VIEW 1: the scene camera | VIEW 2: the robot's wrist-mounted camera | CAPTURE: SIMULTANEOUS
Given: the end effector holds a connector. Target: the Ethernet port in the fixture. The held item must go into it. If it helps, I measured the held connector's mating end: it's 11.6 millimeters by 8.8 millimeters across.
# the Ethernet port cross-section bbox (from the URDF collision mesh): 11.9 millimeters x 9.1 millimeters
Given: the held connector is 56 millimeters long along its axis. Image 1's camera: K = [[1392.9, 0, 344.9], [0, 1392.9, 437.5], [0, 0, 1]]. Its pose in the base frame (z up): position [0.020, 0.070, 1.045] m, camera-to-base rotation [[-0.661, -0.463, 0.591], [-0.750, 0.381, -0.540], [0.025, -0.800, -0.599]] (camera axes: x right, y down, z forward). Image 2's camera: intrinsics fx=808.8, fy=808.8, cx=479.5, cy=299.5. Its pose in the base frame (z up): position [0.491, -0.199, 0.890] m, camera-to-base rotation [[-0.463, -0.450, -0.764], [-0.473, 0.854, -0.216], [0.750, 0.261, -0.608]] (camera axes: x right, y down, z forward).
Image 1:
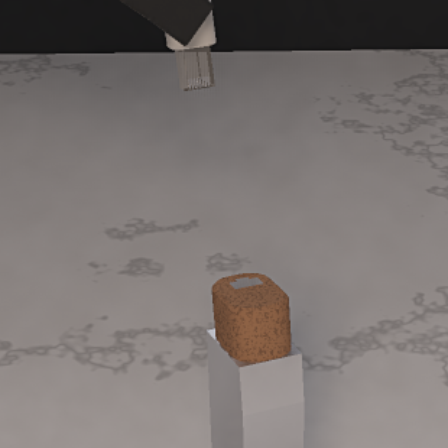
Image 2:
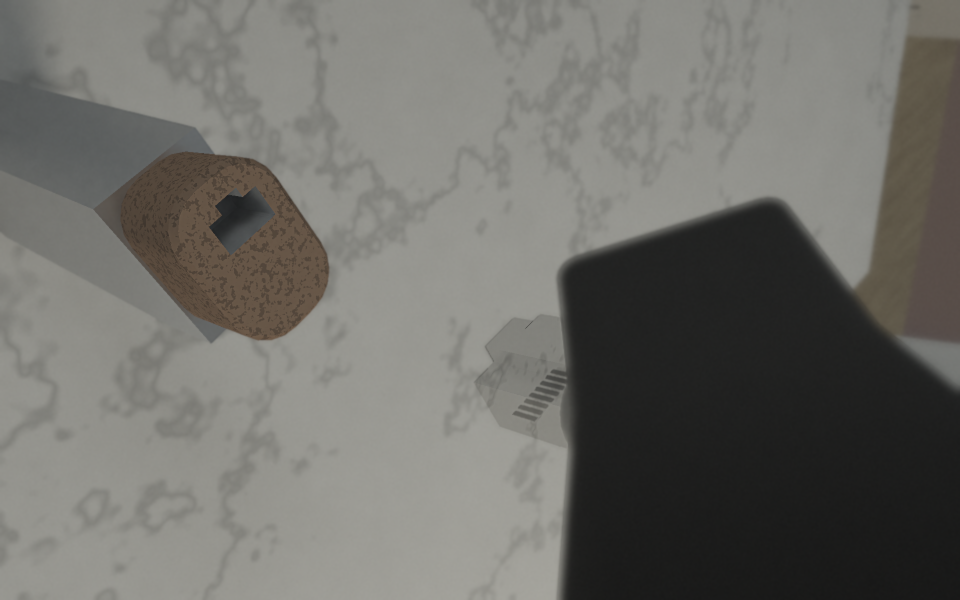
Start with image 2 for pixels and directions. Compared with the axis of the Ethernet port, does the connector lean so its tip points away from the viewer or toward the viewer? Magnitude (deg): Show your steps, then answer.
Tip at [518, 369]
10 mm back along its center line: [584, 385]
If it were straight, that would be at [590, 391]
The difference has a component of 6.1 px toward the viewer
At about 5.7 px/mm, that's 6.1 / 5.7 = 1.1 mm
Its back end leans asin(1.1 / 10) = 6° that way, so its tip points away from the viewer
=> away, 6°
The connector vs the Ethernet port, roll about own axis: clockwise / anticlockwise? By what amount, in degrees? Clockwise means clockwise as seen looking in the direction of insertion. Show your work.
Across its tip, its midline runs from [485, 404] to [549, 335]
Matched to the Ethernet port, that would run from [487, 407] to [547, 332]
So it's rolled about 5° clockwise
=> clockwise, 5°
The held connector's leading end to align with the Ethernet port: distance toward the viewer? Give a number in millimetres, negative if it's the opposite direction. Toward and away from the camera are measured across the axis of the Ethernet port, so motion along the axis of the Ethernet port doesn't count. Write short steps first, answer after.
Image 2: tip at [518, 369], Ethernet port at [243, 220]
Image 1: tip at [197, 87], Ethernet port at [246, 283]
Let g be the gap along the axis, d the offset away from image 2's camera, and s the offset downward in image 2
s ≈ 10.7 mm
In image 2 it looks 31.6 mm out along the axis: 0.49 g + 0.87 d - 0.06 s = 31.6
In image 1 it looks 72.2 mm out along the axis: 0.92 g - 0.23 d - 0.32 s = 72.2
Solving: g = 80.2 mm, d = -8.1 mm
=> -8.1
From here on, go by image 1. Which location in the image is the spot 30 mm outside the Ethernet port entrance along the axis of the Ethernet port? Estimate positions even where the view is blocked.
[241, 211]
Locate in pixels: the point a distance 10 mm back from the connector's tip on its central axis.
[193, 59]
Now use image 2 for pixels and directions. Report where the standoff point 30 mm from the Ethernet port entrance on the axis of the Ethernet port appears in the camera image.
[336, 239]
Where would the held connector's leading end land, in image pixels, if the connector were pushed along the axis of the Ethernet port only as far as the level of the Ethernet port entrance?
[189, 267]
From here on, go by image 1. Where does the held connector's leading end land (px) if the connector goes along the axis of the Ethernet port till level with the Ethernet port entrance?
[214, 289]
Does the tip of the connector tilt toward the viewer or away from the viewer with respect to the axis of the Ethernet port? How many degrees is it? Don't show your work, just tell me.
toward, 6°
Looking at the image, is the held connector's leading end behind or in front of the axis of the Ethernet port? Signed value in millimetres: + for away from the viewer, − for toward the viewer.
-4.0
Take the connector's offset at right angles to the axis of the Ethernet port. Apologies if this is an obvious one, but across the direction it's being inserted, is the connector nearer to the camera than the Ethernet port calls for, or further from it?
nearer
